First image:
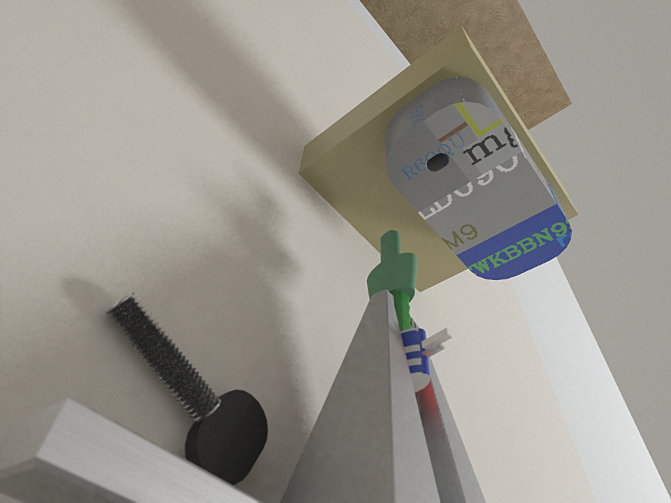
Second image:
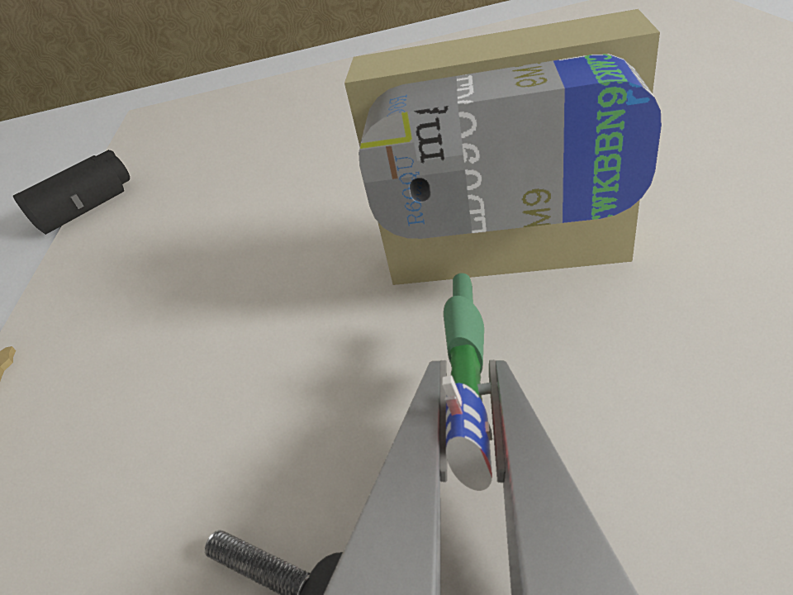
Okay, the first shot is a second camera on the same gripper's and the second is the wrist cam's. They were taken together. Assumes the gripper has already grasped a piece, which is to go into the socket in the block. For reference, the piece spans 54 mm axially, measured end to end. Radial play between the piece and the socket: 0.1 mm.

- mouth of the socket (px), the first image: [437, 162]
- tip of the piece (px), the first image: [390, 237]
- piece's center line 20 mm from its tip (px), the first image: [391, 283]
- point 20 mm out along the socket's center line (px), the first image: [445, 203]
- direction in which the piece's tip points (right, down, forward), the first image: [0.06, -0.66, 0.74]
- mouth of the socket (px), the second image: [420, 190]
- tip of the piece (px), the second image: [462, 282]
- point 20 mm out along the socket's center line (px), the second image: [417, 237]
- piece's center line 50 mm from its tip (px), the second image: [469, 448]
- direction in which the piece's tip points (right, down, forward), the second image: [0.06, -0.66, 0.74]
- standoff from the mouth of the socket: 9 mm
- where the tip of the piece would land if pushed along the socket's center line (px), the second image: [461, 260]
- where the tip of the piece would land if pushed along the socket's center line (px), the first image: [389, 218]

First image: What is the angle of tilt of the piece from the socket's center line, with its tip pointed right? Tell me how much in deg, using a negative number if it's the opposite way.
0

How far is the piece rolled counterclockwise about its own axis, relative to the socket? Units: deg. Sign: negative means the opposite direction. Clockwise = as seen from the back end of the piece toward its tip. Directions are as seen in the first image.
8

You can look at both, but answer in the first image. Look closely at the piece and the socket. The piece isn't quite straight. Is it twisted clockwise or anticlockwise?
anticlockwise

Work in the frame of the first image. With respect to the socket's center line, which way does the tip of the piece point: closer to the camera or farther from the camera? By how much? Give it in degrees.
0°

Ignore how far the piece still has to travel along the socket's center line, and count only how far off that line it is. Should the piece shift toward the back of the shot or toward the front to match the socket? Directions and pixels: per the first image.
Toward the front

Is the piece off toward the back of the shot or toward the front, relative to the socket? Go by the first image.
Toward the back

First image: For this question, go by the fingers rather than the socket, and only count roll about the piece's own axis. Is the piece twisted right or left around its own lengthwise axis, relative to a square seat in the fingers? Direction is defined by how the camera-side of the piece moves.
left

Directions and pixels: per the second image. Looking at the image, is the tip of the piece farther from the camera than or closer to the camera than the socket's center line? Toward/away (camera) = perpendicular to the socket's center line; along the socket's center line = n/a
farther

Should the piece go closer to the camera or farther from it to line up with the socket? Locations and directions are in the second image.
Closer

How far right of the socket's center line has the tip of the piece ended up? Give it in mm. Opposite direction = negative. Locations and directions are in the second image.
11

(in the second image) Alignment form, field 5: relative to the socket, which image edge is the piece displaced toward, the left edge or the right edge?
Right edge
